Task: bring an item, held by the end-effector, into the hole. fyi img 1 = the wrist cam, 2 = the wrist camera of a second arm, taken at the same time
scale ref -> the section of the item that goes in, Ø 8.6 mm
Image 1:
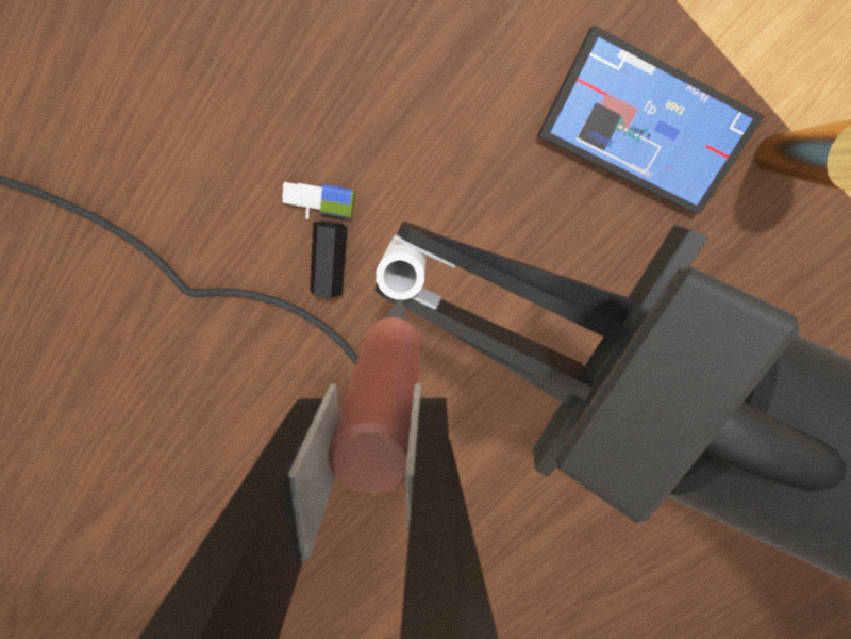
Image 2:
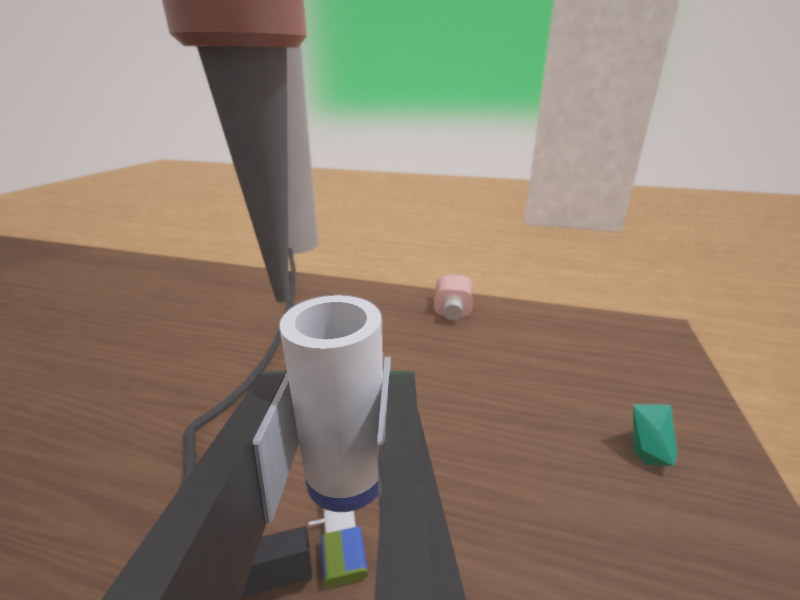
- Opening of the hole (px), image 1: [400, 276]
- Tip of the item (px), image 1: [399, 301]
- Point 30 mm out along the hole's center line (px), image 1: [390, 310]
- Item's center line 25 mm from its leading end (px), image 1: [393, 334]
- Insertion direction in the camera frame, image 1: [0.02, -0.36, 0.93]
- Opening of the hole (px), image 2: [331, 319]
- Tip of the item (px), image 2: [282, 299]
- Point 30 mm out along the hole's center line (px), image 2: [309, 91]
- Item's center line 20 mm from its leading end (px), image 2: [258, 144]
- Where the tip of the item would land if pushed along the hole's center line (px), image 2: [287, 329]
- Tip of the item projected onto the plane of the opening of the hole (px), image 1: [401, 296]
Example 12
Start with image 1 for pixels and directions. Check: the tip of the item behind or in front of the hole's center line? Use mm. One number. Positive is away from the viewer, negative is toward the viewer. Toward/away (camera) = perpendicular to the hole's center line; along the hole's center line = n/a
6.1
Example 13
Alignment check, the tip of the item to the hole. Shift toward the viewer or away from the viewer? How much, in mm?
6.1 mm toward
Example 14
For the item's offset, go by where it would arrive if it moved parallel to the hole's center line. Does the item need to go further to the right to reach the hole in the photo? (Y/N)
N
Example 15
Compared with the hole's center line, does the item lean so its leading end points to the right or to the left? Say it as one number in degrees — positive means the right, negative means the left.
-1
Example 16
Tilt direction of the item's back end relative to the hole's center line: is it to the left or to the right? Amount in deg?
1 degree right
